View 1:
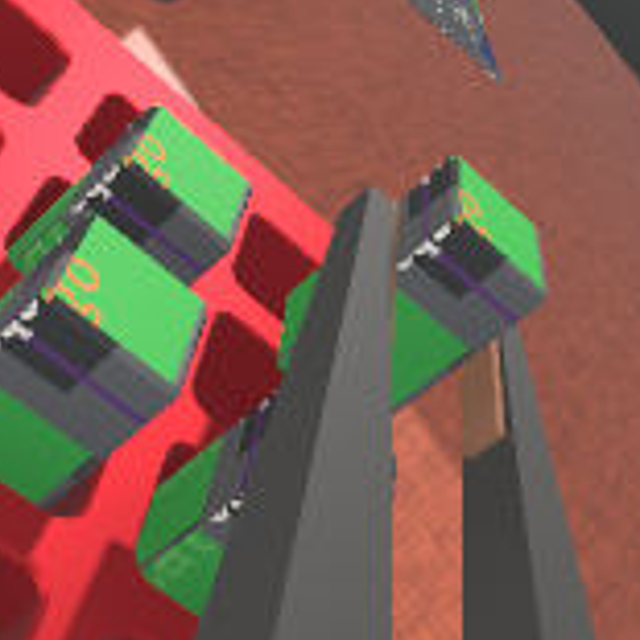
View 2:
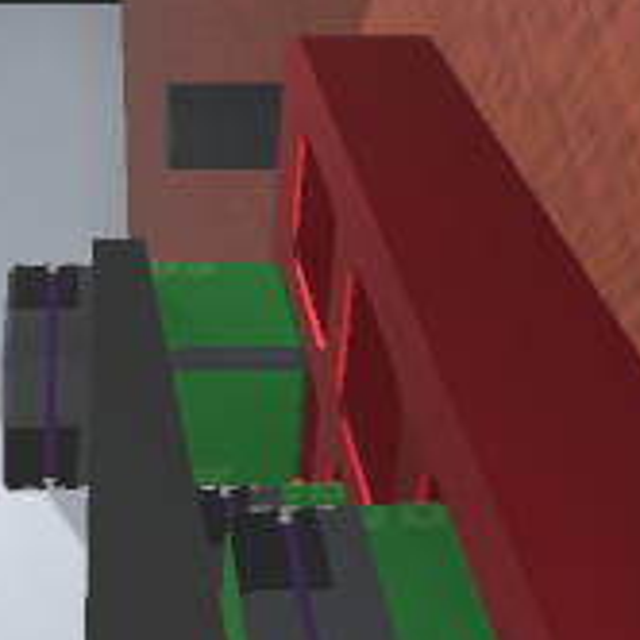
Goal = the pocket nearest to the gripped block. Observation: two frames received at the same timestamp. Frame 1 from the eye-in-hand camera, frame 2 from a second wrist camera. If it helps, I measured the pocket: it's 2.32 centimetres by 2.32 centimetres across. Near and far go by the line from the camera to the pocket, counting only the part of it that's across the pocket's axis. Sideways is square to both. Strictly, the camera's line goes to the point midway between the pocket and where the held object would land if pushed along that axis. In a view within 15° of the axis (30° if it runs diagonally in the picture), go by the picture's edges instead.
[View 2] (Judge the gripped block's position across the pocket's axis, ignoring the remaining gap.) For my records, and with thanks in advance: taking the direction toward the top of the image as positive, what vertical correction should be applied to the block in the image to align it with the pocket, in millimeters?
-4 mm
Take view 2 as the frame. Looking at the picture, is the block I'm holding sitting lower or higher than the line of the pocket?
higher
